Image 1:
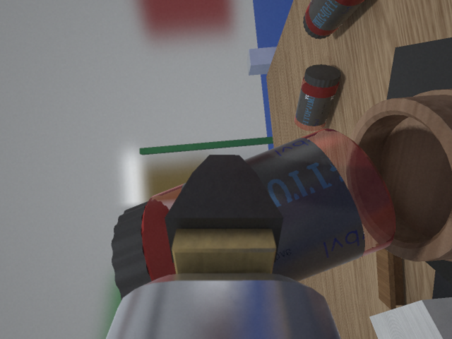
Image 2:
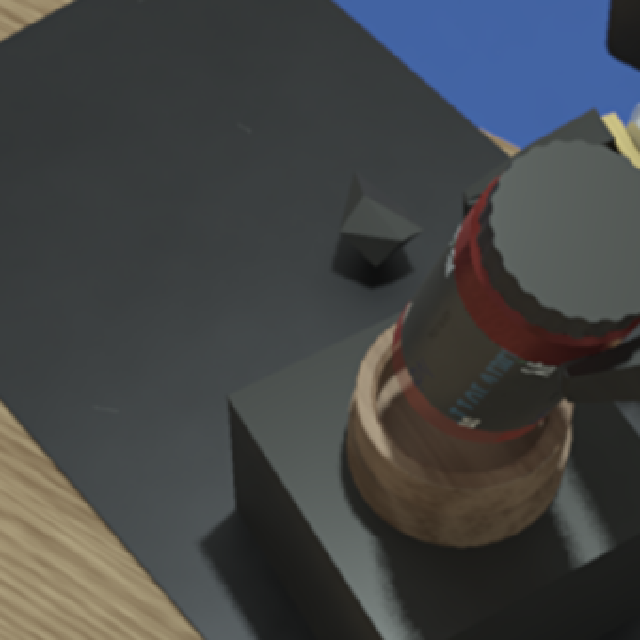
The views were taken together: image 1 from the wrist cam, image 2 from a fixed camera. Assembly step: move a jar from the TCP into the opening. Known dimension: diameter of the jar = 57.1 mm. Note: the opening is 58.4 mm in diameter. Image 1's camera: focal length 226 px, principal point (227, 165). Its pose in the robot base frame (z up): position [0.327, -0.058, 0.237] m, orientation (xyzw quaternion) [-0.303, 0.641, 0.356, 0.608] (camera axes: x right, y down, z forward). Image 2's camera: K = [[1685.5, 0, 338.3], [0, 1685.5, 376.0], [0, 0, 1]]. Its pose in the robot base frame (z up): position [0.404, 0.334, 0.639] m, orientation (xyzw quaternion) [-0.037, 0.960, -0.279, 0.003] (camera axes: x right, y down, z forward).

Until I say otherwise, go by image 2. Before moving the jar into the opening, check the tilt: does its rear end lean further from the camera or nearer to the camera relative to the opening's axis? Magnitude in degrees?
9° nearer
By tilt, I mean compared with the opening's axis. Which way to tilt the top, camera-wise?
Away from the camera.
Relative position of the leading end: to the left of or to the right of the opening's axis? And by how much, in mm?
2.0 mm right
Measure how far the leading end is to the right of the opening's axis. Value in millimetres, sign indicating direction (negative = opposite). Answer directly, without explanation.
2.0
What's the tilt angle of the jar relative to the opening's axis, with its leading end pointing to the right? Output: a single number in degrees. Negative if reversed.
-14
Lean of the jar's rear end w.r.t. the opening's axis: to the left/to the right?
Right
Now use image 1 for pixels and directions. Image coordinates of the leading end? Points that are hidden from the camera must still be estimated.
(348, 185)
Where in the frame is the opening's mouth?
(386, 178)
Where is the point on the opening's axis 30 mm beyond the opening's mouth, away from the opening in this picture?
(323, 184)
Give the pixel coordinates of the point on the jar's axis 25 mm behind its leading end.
(298, 204)
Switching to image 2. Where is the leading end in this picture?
(475, 361)
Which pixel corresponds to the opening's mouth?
(464, 394)
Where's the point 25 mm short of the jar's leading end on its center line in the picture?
(499, 332)
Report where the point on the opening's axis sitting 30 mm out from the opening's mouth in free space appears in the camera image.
(471, 344)
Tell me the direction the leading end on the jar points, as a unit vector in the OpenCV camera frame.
[-0.22, 0.35, 0.91]
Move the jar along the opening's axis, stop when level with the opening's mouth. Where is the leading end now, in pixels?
(470, 392)
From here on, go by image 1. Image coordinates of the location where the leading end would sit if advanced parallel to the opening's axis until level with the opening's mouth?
(389, 181)
